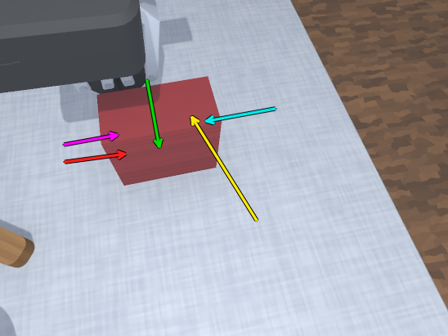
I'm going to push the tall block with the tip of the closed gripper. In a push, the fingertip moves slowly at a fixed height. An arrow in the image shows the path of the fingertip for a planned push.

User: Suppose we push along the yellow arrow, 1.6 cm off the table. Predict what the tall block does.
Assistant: It slides, and turns counterclockwise by about 60° (seen from above).
